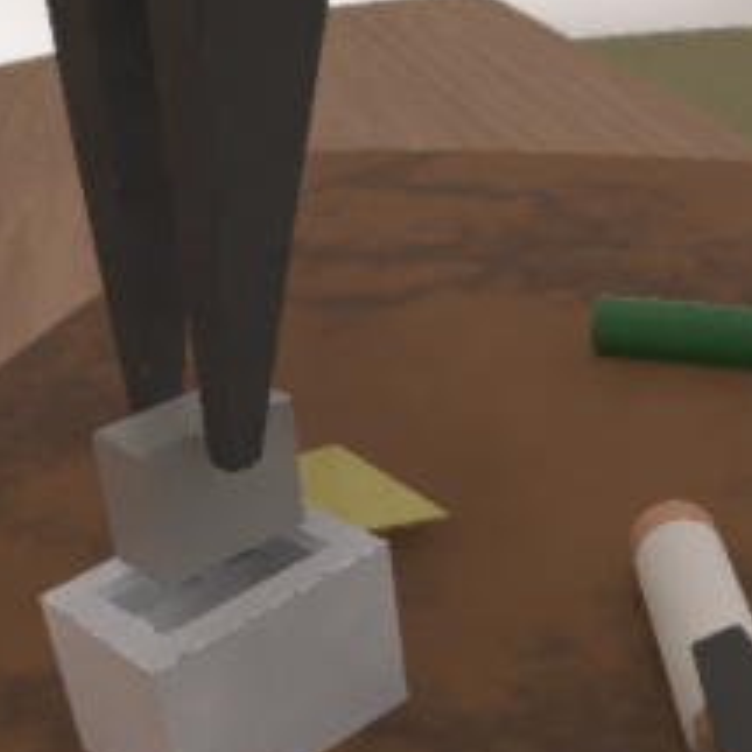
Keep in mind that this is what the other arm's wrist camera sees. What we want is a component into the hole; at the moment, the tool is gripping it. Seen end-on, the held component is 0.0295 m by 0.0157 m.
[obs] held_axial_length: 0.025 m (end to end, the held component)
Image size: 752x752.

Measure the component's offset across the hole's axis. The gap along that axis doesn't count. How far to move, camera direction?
4.7 mm toward the camera.
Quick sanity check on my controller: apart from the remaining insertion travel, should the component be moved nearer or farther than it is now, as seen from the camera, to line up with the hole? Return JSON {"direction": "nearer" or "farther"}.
{"direction": "nearer"}
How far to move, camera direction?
4.7 mm toward the camera.
